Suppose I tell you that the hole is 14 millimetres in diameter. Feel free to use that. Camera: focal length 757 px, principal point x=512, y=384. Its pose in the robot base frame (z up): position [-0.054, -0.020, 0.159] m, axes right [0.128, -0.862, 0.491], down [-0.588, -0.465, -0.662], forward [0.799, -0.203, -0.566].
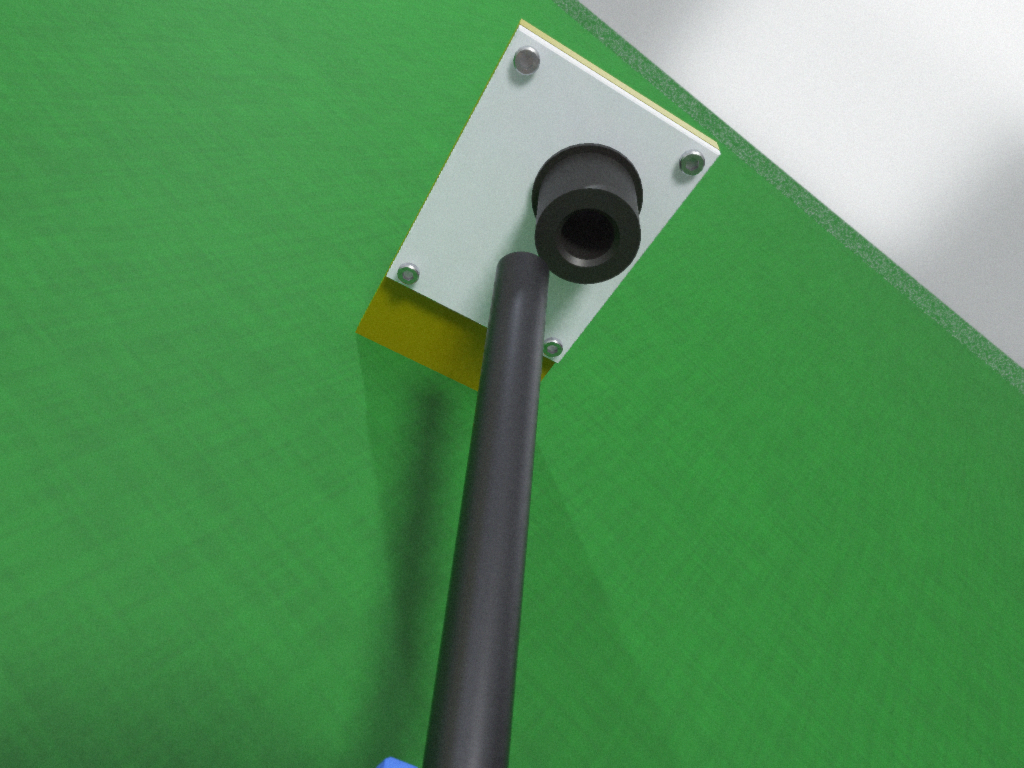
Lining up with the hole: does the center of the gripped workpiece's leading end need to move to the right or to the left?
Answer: right

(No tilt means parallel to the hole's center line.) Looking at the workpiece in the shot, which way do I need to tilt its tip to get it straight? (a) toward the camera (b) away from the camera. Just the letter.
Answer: b

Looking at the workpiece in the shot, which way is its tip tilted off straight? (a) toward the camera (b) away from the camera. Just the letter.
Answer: a

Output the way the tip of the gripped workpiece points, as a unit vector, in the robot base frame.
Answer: [0.97, 0.16, 0.20]

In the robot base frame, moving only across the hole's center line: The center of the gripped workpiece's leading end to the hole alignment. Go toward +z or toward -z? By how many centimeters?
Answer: +z, 1.15 cm

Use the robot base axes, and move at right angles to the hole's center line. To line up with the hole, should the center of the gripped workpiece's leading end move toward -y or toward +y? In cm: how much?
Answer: -y, 1.19 cm

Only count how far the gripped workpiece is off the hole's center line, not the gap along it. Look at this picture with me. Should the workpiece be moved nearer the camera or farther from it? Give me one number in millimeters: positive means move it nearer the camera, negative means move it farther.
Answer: +4.4 mm

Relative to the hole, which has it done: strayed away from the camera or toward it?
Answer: away

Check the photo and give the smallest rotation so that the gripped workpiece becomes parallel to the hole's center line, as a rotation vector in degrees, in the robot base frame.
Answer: [-1, 11, -5]

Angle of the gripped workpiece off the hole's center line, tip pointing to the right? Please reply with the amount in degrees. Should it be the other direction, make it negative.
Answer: +1

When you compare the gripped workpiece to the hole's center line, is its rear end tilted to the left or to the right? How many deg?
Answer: left, 1 degree

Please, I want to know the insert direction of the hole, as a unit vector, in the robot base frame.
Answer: [1.00, 0.06, 0.00]

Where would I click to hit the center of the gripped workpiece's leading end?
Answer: x=522, y=272

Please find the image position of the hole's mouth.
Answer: x=587, y=238

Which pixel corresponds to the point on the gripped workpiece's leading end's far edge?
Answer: x=522, y=291

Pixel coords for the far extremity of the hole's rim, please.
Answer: x=585, y=262

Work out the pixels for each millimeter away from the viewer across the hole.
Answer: 3.5

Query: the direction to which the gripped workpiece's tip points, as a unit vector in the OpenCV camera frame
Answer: [0.09, -0.77, 0.63]

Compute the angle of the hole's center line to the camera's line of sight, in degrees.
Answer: 27 degrees

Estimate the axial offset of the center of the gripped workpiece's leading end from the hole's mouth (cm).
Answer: 1.13 cm

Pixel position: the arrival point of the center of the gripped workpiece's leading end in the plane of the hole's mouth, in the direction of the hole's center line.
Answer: x=525, y=250

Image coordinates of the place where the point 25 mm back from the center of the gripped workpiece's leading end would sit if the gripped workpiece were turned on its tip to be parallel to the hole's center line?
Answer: x=515, y=327
